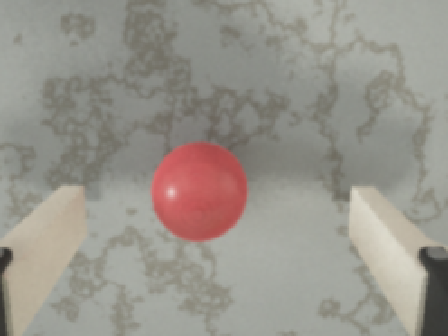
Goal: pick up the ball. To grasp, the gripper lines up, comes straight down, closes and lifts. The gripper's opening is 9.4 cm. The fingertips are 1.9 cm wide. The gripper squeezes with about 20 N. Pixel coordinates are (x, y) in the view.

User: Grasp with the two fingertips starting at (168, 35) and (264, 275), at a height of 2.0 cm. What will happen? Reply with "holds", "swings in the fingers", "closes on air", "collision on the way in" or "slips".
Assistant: holds
